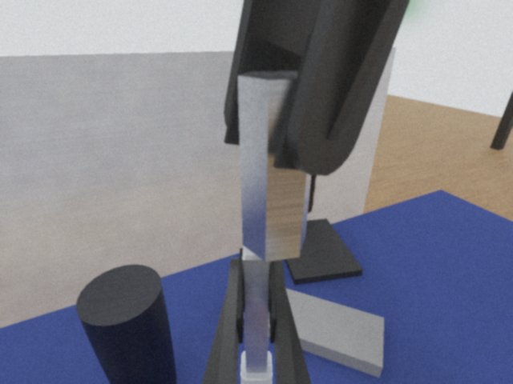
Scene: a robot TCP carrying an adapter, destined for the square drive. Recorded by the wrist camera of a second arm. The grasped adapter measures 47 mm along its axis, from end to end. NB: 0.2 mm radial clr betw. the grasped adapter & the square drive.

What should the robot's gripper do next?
Roll the adapter 12° clockwise, as seen from its top. Move the adapter 5.8 mm left and 11.1 mm to the far side. Then push it straight on.
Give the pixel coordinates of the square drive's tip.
(256, 248)
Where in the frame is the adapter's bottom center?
(274, 241)
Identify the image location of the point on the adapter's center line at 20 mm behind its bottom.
(276, 181)
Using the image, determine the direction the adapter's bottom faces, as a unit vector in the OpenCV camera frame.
[0.00, 0.88, 0.47]
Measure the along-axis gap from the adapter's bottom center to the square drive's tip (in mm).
11.7
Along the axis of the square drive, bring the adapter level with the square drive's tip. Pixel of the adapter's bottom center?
(273, 271)
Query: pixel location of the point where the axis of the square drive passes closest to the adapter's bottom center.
(256, 220)
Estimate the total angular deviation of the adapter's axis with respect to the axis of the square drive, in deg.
0
